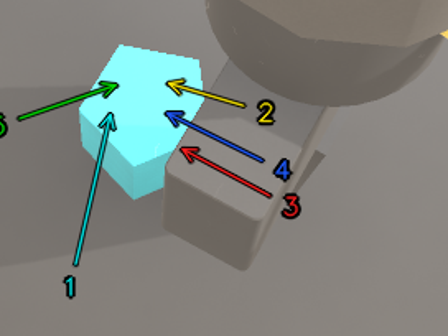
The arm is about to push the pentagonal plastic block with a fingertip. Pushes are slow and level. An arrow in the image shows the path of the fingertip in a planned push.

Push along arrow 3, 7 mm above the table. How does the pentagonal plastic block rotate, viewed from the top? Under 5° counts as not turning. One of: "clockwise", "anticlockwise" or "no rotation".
no rotation
